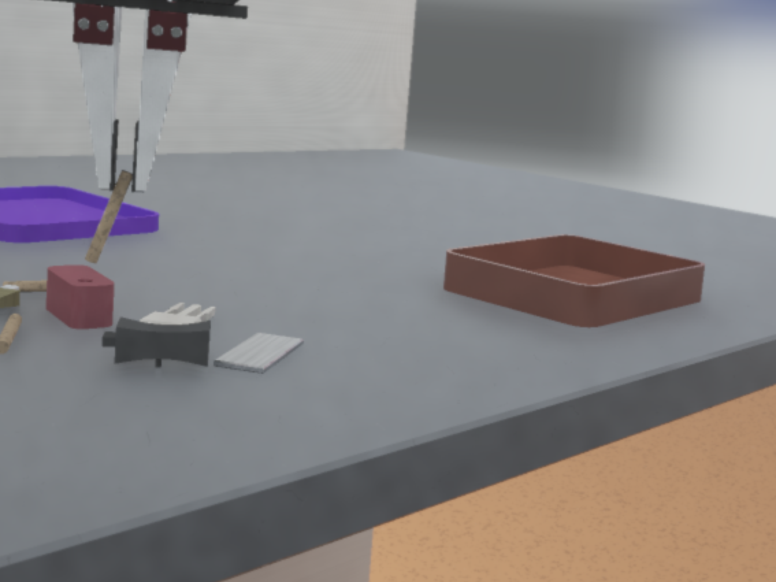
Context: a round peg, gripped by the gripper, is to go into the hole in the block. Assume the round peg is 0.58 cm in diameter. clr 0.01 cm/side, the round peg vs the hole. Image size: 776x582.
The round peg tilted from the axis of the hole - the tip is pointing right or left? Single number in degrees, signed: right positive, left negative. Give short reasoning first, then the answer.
Tip at [90, 261]
30 mm back along its center line: [115, 201]
If it were straight, that would be at [93, 196]
The difference has a component of 22.3 px right
At about 2.27 px/mm, that's 22.3 / 2.27 = 9.8 mm
Its top leans asin(9.8 / 30) = 19° that way, so its tip points left
So: -19
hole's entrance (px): [85, 280]
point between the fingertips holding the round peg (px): [123, 189]
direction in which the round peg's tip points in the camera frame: [-0.40, 0.92, 0.04]
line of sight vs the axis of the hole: 77°
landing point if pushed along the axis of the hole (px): [89, 282]
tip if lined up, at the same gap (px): [86, 258]
